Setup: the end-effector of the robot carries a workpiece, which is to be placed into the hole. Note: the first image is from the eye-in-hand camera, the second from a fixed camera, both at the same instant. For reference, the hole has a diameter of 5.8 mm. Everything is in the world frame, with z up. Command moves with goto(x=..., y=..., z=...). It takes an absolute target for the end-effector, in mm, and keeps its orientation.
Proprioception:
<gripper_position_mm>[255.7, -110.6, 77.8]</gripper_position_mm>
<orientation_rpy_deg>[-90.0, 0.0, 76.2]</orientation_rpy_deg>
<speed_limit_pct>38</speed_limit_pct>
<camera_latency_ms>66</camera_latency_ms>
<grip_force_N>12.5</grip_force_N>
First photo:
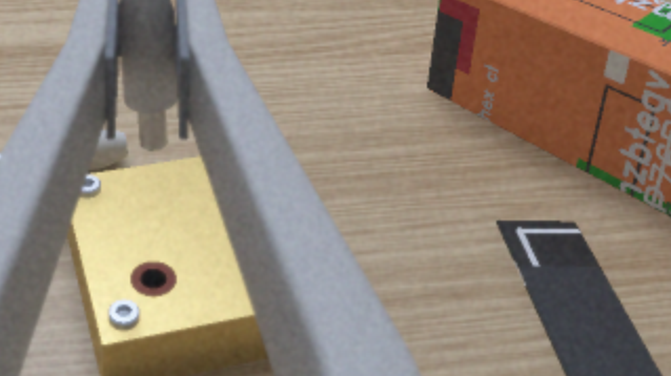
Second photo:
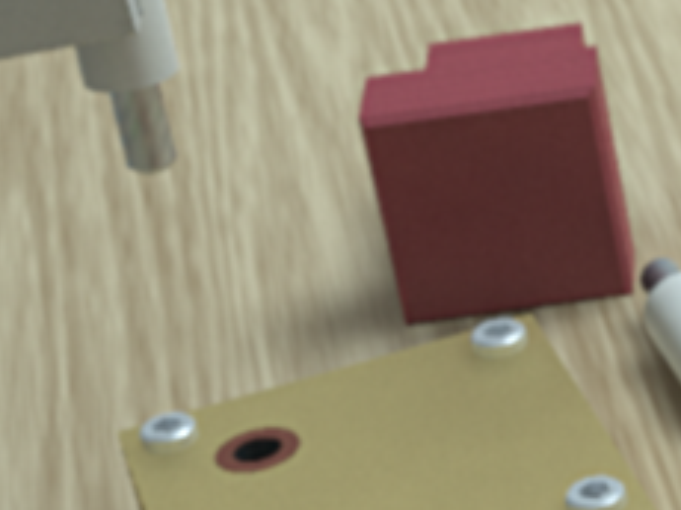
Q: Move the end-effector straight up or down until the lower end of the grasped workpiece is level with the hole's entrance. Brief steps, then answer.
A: Now at [255.7, -110.6, 77.8]
Move by [0.0, 0.0, -37.2]
x: 255.7 + 0.0 = 255.7
y: -110.6 + 0.0 = -110.6
z: 77.8 - 37.2 = 40.6
=> goto(x=255.7, y=-110.6, z=40.6)
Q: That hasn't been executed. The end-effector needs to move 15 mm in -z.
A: goto(x=255.7, y=-110.6, z=62.8)
